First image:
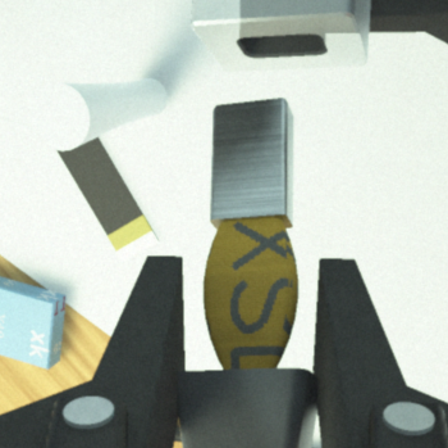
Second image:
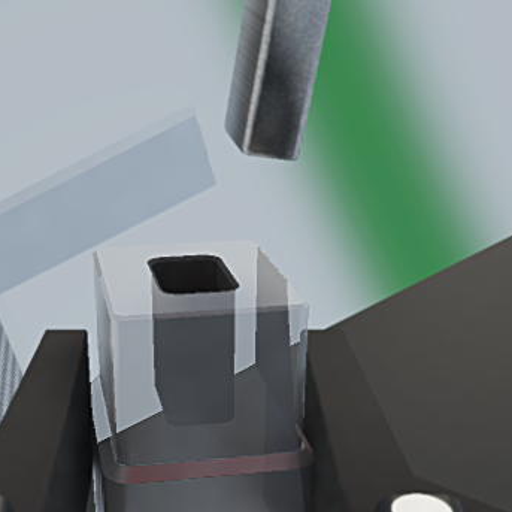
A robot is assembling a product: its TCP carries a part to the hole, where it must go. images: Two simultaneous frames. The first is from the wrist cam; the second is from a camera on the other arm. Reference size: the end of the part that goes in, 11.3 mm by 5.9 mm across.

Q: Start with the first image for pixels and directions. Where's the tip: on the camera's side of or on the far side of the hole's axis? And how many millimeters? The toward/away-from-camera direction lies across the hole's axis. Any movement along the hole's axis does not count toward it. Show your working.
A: The first image: tip at [253, 110], hole at [282, 46]
The second image: tip at [259, 144], hole at [191, 273]
Let g be the gap along the axis, d the offset away from the first image's camera, and s the offset to the right in the first image
s ≈ -3.8 mm
In the first image it looks 9.1 mm out along the axis: 0.92 g + 0.38 d + 0.01 s = 9.1
In the second image it looks 7.2 mm across the axis (right is positive): -1.0 d - 0.09 s = 7.2
Solving: g = 12.8 mm, d = -6.9 mm
=> Camera's side, 6.9 mm
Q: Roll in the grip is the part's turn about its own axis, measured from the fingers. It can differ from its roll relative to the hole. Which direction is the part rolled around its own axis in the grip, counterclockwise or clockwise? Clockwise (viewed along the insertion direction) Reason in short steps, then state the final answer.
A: Across its tip, its midline runs from [218, 114] to [289, 106]
Square in the fingers, that would run from [217, 109] to [289, 110]
So it's rolled about 14° counterclockwise
=> Counterclockwise
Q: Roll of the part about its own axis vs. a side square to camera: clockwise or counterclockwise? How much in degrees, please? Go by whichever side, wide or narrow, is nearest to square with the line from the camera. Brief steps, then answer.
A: Across its tip, its midline runs from [218, 114] to [289, 106]
Square to the camera, that would run from [217, 109] to [289, 110]
So it's rolled about 14° counterclockwise
=> Counterclockwise, 14°
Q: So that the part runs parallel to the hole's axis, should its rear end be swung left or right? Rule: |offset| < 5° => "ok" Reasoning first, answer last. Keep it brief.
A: Tip at [253, 110]
30 mm back along its center line: [250, 306]
If it were straight, that would be at [241, 311]
The difference has a component of 8.8 px right
At about 6.99 px/mm, that's 8.8 / 6.99 = 1.3 mm
Its rear end leans asin(1.3 / 30) = 2° that way, so its tip points left
=> ok
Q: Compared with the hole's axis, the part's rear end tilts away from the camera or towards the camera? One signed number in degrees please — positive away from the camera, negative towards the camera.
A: -10
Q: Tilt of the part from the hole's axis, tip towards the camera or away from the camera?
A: Away
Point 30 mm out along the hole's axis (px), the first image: [271, 235]
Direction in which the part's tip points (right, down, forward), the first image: [0.02, -0.97, 0.23]
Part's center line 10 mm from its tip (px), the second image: [278, 42]
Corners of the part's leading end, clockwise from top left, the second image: [223, 129], [273, 135], [297, 161], [243, 155]
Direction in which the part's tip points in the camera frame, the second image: [-0.15, 0.86, 0.49]
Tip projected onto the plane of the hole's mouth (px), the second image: [256, 264]
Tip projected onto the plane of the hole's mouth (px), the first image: [258, 26]
